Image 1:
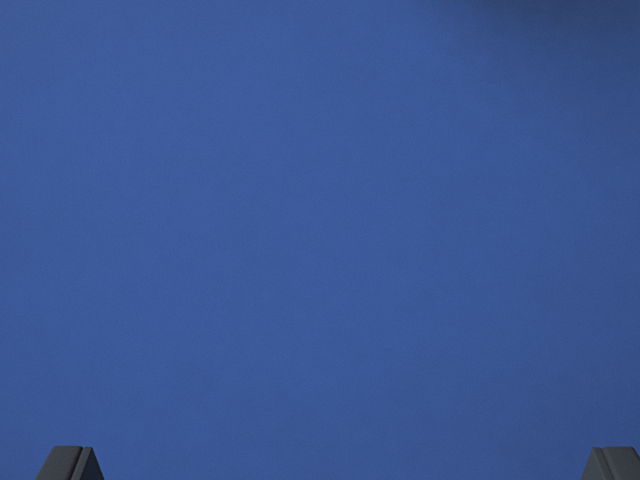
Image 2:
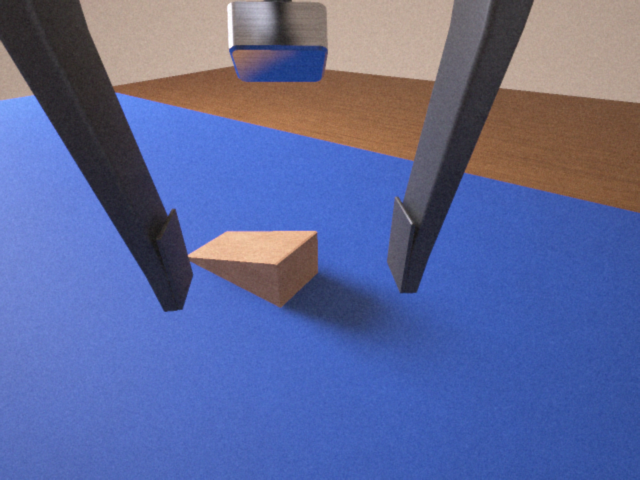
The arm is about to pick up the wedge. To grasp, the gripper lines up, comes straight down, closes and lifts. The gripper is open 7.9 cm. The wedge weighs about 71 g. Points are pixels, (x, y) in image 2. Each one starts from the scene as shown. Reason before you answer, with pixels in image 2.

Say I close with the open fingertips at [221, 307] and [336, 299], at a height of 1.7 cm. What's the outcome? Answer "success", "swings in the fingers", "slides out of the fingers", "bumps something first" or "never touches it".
Way in: clear.
Between the pads: nothing. They close 0.3 cm to the side of it.
Answer: never touches it

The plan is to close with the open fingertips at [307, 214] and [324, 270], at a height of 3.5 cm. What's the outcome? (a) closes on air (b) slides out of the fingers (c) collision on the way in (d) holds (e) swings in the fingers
Way in: clear.
The fingers overlap it by 0.5 cm from their tips.
They meet a corner or a slope.
That's too steep for friction to hold.
Answer: b

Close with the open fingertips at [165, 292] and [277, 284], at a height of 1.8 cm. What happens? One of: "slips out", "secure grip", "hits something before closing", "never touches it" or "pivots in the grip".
Way in: a finger hits the wedge at [275, 264].
Answer: hits something before closing

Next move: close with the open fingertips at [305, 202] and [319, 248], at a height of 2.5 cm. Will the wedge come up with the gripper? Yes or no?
Way in: a finger hits the wedge at [316, 233].
Answer: No

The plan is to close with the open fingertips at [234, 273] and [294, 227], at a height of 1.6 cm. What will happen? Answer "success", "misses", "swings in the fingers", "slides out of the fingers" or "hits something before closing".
Way in: clear.
The fingers overlap it by 1.4 cm from their tips.
Width at the pads: 4.9 cm
Once gripped, the pads press on it head-on.
Weight: about 71 g
Center of mass: [262, 259], 0.4 cm horizontally from the middle of where it's gripped
The pads can hold that.
Answer: success

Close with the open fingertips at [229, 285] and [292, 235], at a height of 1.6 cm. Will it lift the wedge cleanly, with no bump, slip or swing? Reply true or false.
Way in: clear.
The fingers overlap it by 1.6 cm from their tips.
Width at the pads: 4.9 cm
Once gripped, the pads press on it head-on.
Weight: about 71 g
Center of mass: [262, 259], 0.3 cm horizontally from the middle of where it's gripped
The pads can hold that.
Answer: true
